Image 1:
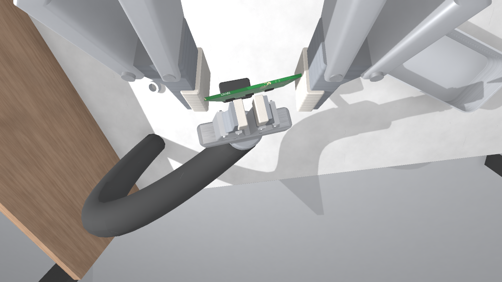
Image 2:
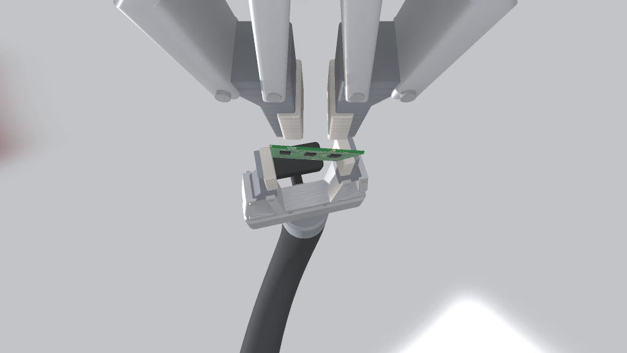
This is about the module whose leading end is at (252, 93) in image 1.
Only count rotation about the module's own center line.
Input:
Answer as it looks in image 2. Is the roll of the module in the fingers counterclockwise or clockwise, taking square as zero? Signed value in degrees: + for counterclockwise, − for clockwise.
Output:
-14

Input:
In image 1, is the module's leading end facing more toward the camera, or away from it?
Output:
Away
